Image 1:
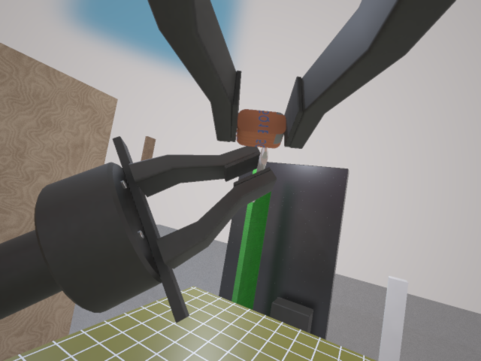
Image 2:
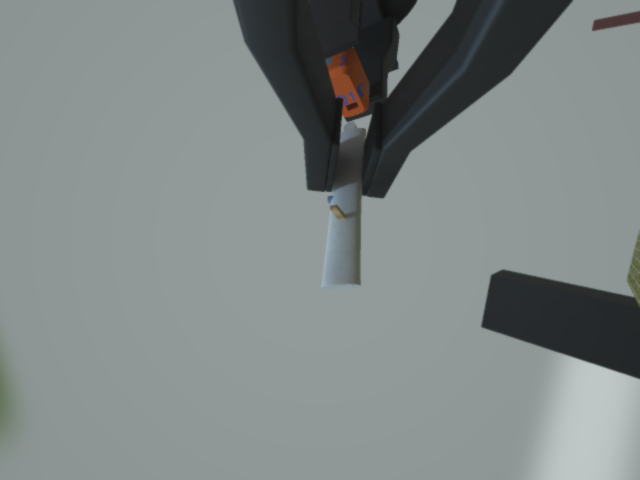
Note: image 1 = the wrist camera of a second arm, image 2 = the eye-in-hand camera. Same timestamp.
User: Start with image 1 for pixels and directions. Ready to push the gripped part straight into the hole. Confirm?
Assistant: Yes. It's lined up and straight, so guide it straight in.
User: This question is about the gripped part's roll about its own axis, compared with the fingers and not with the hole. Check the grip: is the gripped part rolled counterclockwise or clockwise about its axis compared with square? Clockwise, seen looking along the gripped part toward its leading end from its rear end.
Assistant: Counterclockwise
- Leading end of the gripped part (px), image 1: (265, 149)
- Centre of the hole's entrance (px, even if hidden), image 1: (268, 140)
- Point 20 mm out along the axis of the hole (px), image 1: (263, 157)
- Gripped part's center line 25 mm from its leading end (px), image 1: (260, 168)
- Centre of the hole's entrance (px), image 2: (352, 106)
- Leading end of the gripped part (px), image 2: (350, 123)
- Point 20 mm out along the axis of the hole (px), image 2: (350, 138)
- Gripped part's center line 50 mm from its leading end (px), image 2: (344, 217)
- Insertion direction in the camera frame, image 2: [0.09, -0.90, 0.44]
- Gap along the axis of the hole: 11 mm
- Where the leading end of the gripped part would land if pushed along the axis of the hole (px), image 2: (352, 106)
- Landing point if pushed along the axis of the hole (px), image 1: (268, 140)
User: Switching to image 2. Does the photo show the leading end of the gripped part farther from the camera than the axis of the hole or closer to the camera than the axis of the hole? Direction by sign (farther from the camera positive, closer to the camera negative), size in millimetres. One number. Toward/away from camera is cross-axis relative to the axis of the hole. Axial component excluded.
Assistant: 0
